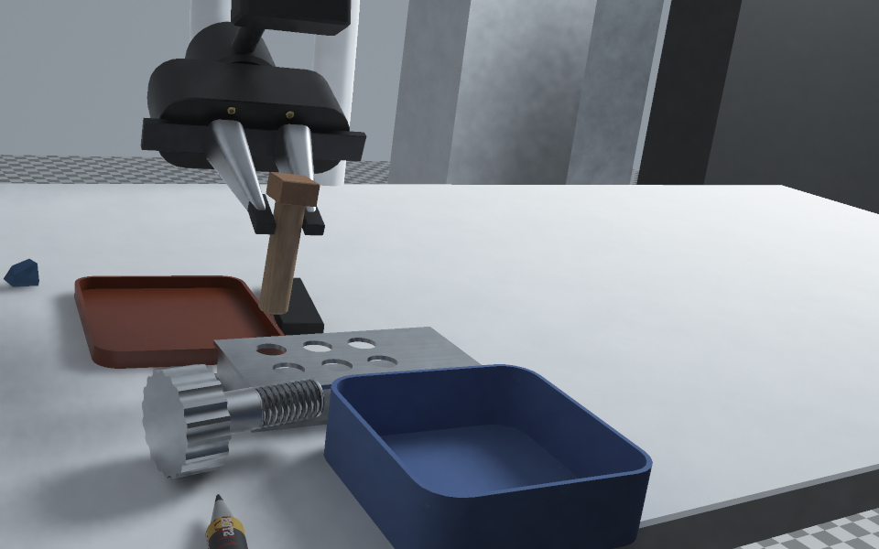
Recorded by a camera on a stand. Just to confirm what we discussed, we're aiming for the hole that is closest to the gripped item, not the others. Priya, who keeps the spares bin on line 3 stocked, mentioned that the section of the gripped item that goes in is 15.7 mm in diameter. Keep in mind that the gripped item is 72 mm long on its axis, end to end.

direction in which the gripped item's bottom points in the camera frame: [-0.19, 0.95, 0.24]
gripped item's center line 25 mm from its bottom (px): (280, 265)
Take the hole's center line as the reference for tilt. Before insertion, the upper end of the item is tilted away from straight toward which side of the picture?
Right
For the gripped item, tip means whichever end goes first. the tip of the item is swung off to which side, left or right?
left
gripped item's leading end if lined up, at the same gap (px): (274, 310)
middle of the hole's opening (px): (270, 349)
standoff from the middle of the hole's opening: 23 mm
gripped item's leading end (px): (272, 310)
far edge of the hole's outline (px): (271, 343)
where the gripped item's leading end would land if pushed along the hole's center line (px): (269, 349)
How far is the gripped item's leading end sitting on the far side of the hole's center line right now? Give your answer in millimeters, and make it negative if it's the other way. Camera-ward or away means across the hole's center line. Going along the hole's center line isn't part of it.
0
